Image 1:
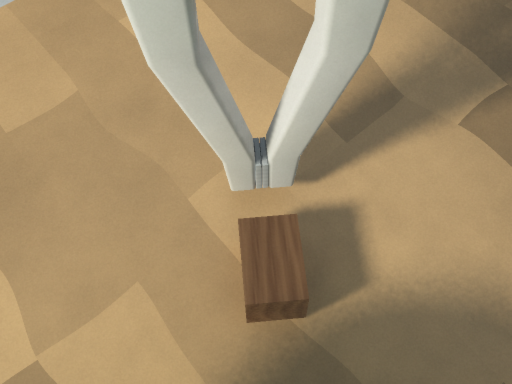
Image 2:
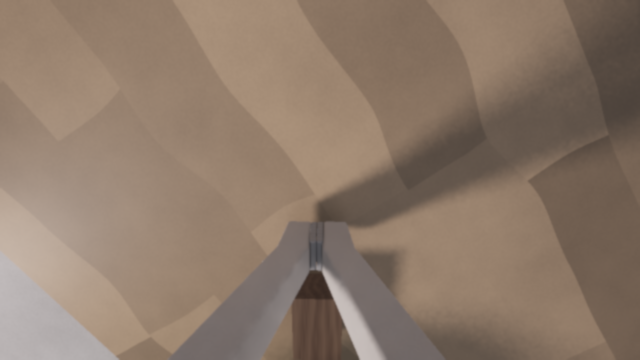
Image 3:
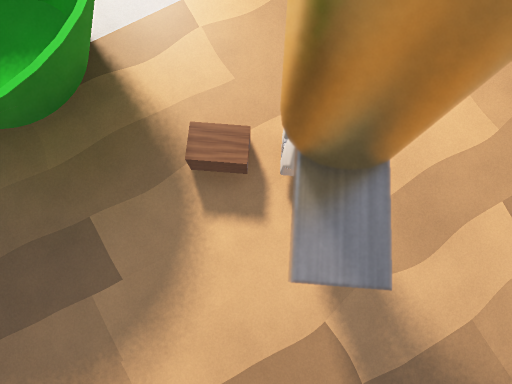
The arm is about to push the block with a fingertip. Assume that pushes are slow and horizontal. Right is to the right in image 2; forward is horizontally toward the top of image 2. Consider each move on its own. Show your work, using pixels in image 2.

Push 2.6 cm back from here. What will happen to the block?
Center of mass: (317, 315)
Path: (317, 235) to (317, 290)
The line of the push goes through the center of mass.
That leaves almost no lever to turn it.
Answer: It slides along with almost no turn.

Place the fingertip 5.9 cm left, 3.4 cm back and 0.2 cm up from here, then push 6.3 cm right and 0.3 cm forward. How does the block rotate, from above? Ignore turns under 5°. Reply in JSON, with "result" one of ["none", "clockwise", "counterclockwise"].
Center of mass: (317, 315)
Path: (181, 306) to (328, 303)
Looking along the push, its line passes 0.7 cm left of the center of mass.
Pushing on the left turns it clockwise.
Answer: {"result": "clockwise"}

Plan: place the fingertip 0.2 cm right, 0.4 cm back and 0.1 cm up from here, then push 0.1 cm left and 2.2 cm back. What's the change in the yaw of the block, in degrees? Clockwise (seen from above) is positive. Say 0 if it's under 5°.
Center of mass: (317, 315)
Path: (321, 246) to (318, 292)
The line of the push goes through the center of mass.
That leaves almost no lever to turn it.
Answer: 0

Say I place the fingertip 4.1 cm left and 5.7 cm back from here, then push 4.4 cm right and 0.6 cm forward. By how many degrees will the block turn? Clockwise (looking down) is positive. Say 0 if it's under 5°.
Center of mass: (317, 315)
Path: (228, 345) to (324, 336)
Looking along the push, its line passes 1.3 cm right of the center of mass.
Pushing on the right turns it counterclockwise.
Answer: -60

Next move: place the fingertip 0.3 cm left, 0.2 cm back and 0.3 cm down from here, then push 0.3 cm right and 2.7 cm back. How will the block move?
Center of mass: (317, 315)
Path: (309, 235) to (316, 290)
The line of the push goes through the center of mass.
That leaves almost no lever to turn it.
Answer: It slides along with almost no turn.
